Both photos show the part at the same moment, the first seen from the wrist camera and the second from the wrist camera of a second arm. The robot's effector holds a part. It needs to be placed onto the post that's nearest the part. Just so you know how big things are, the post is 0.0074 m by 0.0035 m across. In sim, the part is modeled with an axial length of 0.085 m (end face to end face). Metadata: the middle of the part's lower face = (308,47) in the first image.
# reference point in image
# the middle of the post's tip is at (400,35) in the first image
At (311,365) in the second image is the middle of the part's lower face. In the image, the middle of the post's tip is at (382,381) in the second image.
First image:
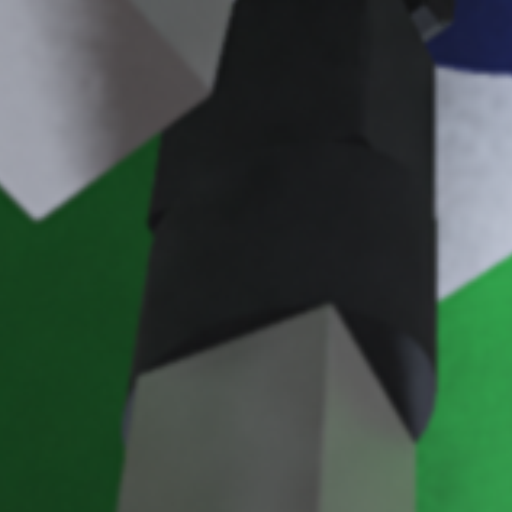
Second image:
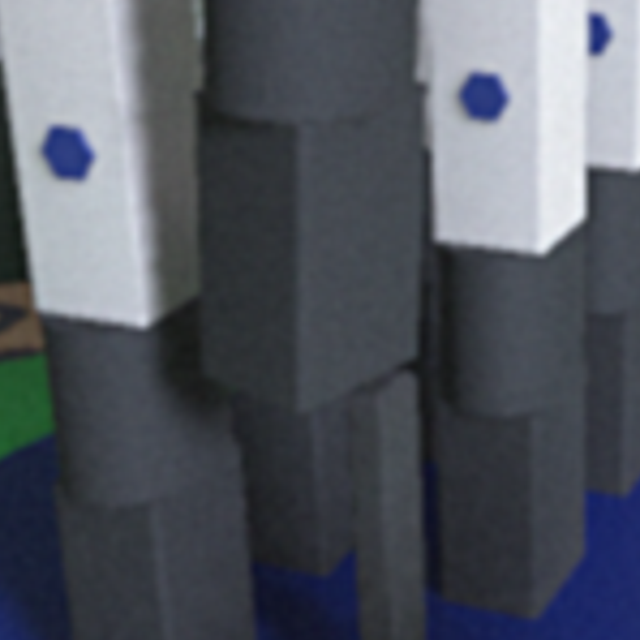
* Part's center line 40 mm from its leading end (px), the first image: (280,395)
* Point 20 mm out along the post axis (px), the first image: (386,169)
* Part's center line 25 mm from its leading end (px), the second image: (312,83)
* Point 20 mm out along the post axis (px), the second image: (372,163)
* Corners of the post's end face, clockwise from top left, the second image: (352,393), (385,366), (410,370), (378,398)
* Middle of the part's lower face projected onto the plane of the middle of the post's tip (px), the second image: (313,396)
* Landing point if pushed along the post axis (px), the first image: (311,29)
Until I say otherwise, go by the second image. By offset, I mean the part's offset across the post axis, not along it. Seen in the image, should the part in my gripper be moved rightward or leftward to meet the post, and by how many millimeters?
Rightward, 6.1 mm
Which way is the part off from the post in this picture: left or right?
left
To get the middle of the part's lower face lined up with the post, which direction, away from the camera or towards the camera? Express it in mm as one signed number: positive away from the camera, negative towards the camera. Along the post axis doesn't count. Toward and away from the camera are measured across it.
2.3
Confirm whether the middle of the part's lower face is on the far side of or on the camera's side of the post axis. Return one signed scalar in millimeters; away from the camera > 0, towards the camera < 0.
-2.3
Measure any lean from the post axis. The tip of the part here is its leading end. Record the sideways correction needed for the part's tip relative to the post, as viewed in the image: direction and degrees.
Right, 4°
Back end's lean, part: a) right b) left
a
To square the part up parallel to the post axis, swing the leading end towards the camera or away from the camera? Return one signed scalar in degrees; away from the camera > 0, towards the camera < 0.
-3
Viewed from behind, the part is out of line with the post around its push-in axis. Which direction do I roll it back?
Counterclockwise
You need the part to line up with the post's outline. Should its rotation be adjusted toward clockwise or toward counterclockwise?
It should be adjusted toward counterclockwise.
